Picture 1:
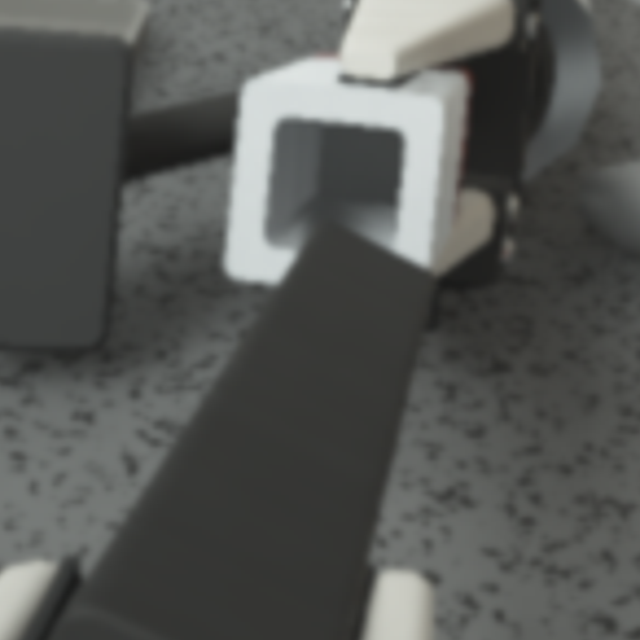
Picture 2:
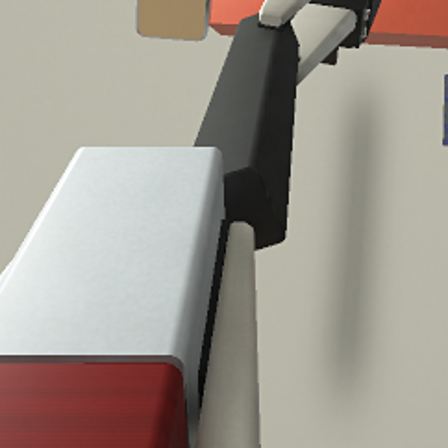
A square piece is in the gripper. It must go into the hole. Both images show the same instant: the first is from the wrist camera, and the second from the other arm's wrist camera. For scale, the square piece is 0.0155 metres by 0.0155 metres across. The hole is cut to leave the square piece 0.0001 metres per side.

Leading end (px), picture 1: (351, 302)
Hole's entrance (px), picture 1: (334, 188)
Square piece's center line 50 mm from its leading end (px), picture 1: (280, 465)
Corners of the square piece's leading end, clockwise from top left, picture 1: (320, 213), (442, 273), (381, 391), (261, 332)
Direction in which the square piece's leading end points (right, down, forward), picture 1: [-0.01, -0.08, 1.00]
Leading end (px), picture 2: (230, 217)
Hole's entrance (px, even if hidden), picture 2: (152, 210)
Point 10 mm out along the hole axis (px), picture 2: (164, 176)
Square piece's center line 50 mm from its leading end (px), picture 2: (256, 94)
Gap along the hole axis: 3.3 mm
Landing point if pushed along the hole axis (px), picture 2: (228, 230)
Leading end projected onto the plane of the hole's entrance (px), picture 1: (355, 296)
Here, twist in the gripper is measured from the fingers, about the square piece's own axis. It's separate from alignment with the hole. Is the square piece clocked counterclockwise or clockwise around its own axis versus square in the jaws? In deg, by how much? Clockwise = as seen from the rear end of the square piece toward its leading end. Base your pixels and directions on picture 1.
Clockwise, 26 deg
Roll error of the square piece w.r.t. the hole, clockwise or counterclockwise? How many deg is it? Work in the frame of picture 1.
Clockwise, 21 deg
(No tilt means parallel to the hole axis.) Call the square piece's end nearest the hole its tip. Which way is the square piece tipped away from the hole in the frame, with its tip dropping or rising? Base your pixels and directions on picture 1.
rising
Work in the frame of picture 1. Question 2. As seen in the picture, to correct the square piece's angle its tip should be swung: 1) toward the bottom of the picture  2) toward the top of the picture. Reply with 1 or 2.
1
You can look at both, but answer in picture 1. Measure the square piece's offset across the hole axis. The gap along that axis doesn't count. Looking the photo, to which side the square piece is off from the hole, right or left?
Right
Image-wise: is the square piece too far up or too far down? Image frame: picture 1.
Too far down
